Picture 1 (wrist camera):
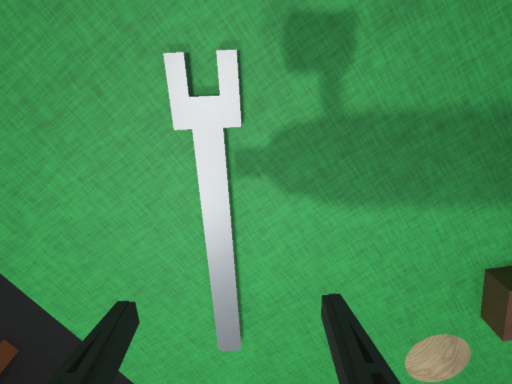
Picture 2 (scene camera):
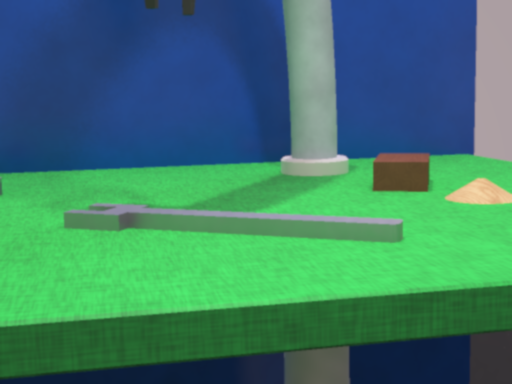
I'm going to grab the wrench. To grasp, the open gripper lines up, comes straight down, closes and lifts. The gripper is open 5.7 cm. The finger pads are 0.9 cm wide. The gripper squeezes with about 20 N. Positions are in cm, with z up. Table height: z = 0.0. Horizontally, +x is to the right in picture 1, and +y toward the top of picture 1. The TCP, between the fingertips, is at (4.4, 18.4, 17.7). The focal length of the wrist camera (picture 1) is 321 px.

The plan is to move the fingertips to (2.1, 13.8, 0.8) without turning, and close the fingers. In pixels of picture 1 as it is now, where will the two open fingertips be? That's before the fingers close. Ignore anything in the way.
(184, 213) and (250, 211)

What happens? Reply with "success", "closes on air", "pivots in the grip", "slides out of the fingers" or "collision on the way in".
success
